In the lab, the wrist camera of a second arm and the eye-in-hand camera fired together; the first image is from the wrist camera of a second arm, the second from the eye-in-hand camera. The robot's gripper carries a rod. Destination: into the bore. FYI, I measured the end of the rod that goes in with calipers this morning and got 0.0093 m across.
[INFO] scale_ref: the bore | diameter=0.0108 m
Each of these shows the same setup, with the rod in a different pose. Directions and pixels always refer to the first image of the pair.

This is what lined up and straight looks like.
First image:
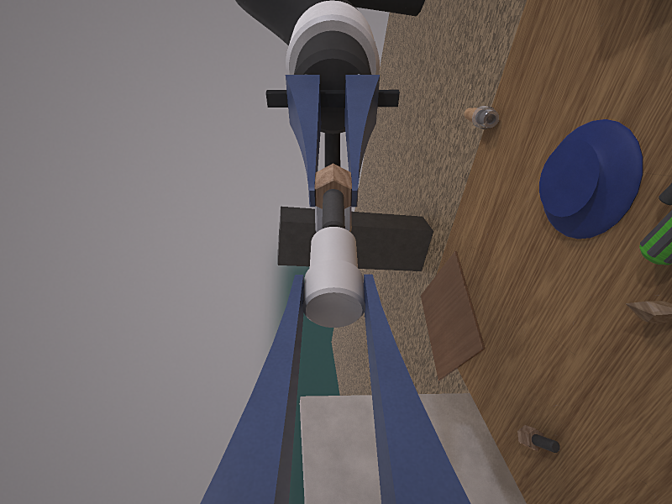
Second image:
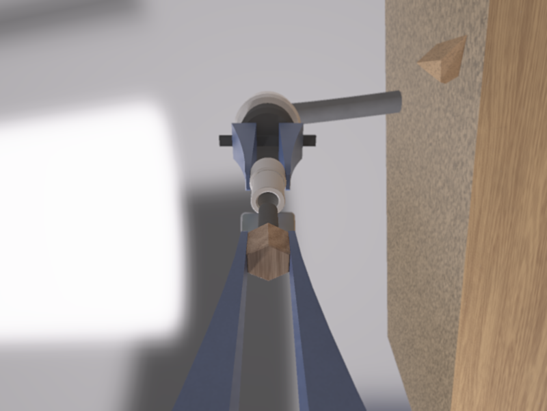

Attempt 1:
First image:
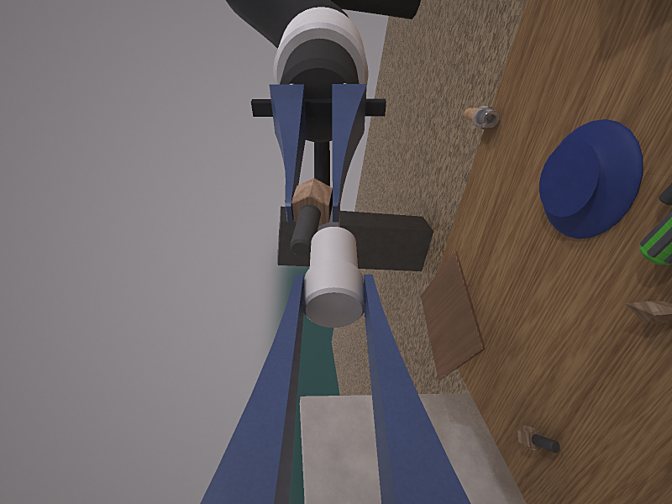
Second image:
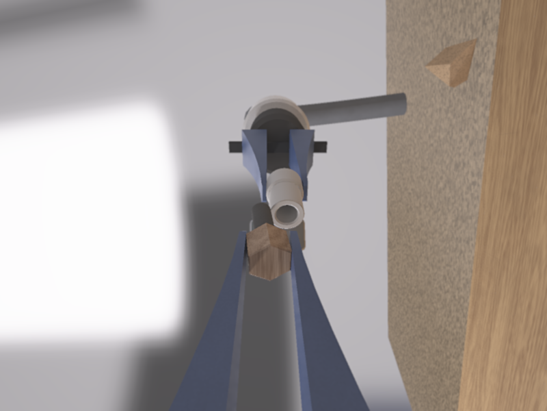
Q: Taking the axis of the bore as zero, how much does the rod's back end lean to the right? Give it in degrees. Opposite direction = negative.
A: 7
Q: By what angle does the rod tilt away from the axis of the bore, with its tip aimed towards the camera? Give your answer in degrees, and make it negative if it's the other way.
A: -1
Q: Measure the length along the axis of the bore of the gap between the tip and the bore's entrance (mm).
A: 0.6 mm
